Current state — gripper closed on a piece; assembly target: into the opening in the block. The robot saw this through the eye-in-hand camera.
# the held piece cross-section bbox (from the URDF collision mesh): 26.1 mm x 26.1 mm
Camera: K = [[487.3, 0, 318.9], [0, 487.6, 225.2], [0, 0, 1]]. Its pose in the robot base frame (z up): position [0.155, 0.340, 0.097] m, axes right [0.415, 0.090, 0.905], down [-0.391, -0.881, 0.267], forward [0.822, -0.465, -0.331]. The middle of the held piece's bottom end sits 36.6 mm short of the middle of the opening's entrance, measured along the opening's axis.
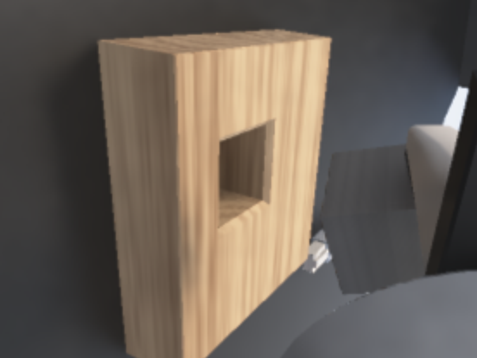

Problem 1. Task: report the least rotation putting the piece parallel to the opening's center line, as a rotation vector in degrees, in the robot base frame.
[16, -14, 0]
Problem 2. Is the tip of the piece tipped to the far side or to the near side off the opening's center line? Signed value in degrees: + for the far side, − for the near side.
-5.0
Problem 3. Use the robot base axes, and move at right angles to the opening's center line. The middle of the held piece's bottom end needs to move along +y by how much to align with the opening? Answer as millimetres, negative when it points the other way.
-1.3
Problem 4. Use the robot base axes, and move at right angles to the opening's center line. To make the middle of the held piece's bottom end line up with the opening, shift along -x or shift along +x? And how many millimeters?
15.6 mm +x
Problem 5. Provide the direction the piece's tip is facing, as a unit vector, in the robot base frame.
[-0.23, -0.27, -0.93]
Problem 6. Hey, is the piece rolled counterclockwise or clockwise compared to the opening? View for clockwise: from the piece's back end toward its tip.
Counterclockwise
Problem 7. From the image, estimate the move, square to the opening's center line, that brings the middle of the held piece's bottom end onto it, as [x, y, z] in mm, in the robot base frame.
[15.6, -1.3, 0.0]
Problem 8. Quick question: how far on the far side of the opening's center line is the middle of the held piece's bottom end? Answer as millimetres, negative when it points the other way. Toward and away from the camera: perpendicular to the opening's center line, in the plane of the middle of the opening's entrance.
-14.5
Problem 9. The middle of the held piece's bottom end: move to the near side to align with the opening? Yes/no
No
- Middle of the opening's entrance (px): (247, 176)
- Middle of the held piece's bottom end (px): (336, 222)
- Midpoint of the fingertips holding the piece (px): (417, 200)
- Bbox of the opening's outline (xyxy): [222, 124, 272, 231]
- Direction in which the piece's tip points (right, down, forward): [-0.97, 0.08, 0.25]
